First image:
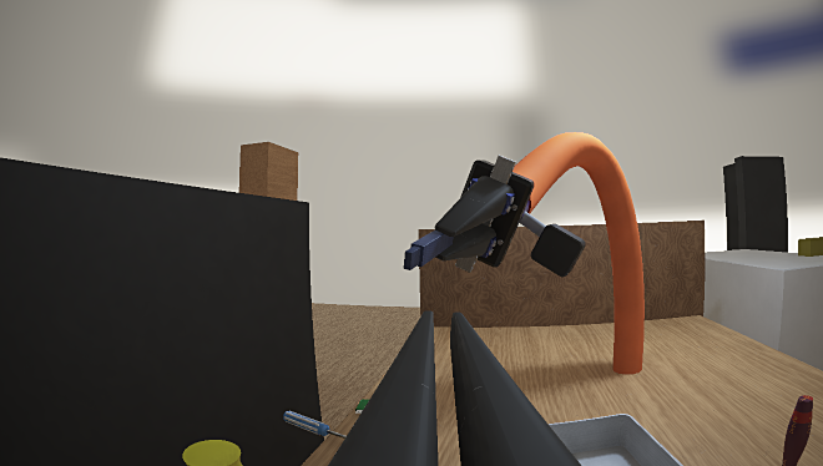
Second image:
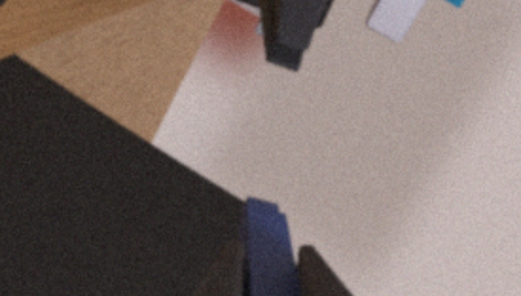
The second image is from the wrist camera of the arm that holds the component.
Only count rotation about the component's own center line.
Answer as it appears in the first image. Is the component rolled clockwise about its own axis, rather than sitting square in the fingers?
No
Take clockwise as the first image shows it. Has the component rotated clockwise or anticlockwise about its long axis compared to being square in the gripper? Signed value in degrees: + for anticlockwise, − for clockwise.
13
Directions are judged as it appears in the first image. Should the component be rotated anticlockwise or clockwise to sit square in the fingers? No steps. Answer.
Clockwise
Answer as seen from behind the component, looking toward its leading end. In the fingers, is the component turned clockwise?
Yes
